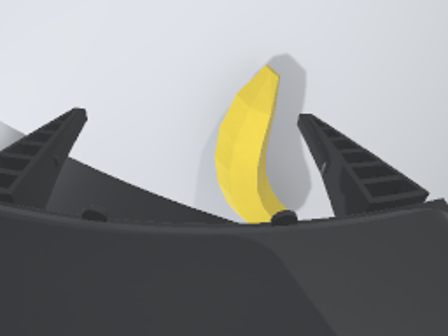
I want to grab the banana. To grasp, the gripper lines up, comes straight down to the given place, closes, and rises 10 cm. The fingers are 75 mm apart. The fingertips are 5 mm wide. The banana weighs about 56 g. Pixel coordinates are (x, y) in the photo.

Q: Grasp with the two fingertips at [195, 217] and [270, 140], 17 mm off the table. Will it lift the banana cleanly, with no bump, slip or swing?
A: No.
